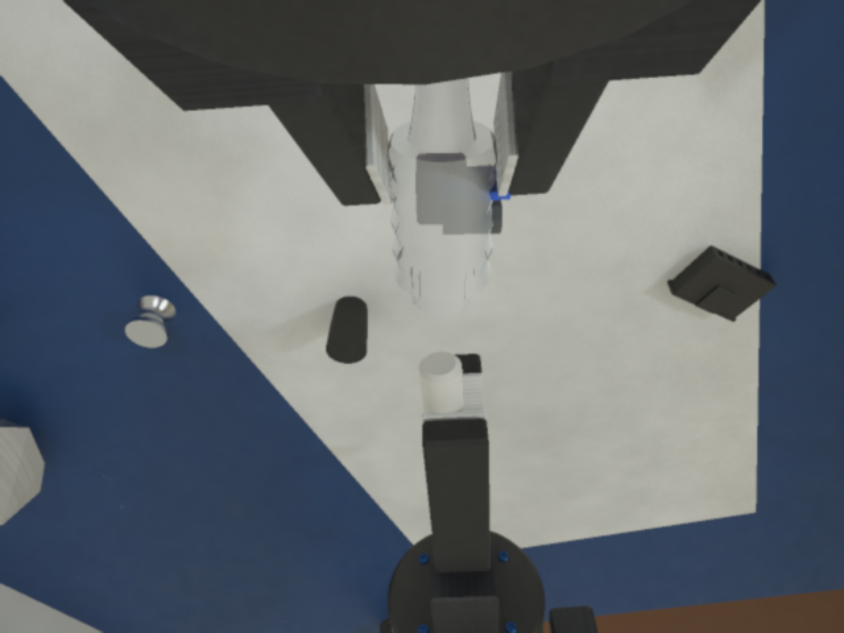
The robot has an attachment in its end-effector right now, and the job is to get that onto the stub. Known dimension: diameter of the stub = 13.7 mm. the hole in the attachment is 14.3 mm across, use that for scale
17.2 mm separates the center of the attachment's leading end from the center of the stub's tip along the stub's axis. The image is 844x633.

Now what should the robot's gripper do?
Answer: Swing the attachment's tail end 3° left, pivoting on its leading end. Move the attachment 0.24 cm left and 1.28 cm closer to the camera. Then push it straight on.
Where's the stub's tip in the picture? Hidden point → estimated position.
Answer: (439, 363)
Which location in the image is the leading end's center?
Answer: (442, 294)
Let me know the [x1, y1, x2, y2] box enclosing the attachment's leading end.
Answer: [411, 276, 473, 315]
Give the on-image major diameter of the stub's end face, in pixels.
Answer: 32 px
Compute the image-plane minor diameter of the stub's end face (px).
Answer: 23 px
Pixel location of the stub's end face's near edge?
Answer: (440, 375)
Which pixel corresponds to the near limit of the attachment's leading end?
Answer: (444, 315)
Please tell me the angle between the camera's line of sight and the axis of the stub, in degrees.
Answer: 43°
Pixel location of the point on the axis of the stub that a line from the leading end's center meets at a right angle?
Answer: (436, 323)
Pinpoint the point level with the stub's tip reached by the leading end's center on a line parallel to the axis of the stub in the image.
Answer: (445, 334)
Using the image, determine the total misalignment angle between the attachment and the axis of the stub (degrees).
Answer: 3°
